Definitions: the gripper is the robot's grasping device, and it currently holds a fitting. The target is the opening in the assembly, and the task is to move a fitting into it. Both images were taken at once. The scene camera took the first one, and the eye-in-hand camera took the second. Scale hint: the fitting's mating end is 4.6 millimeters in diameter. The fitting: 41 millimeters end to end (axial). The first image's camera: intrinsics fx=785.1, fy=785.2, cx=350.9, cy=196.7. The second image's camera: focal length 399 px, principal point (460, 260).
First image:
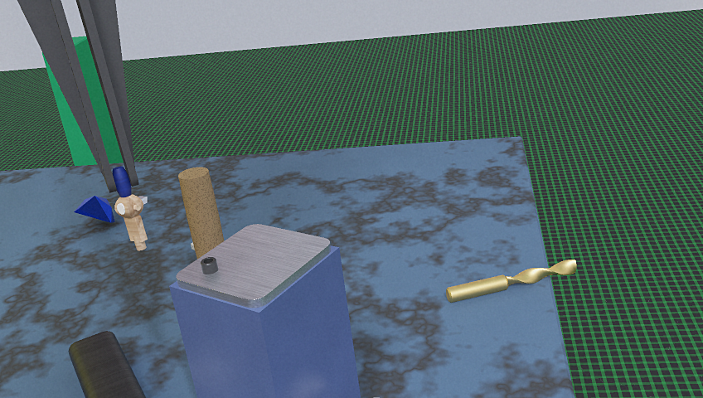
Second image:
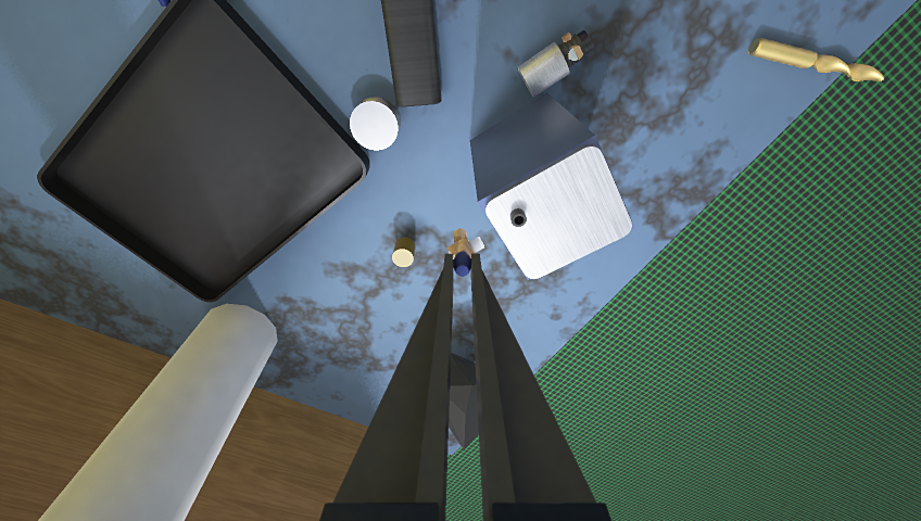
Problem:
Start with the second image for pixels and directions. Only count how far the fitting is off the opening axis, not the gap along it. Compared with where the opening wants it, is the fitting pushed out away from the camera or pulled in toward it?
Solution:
Pulled in
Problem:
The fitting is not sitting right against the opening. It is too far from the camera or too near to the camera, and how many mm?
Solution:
Too near to the camera, by 7 mm.
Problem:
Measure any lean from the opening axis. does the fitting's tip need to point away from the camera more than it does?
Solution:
no
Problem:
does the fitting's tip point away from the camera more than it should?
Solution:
yes
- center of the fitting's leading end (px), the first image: (141, 248)
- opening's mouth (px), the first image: (208, 260)
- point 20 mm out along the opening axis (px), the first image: (200, 225)
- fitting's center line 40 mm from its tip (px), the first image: (118, 169)
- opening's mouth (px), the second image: (519, 220)
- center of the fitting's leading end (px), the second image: (462, 233)
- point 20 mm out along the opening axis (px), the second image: (524, 239)
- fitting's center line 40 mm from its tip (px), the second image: (462, 269)
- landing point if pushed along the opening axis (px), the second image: (461, 218)
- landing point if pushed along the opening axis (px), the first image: (149, 277)
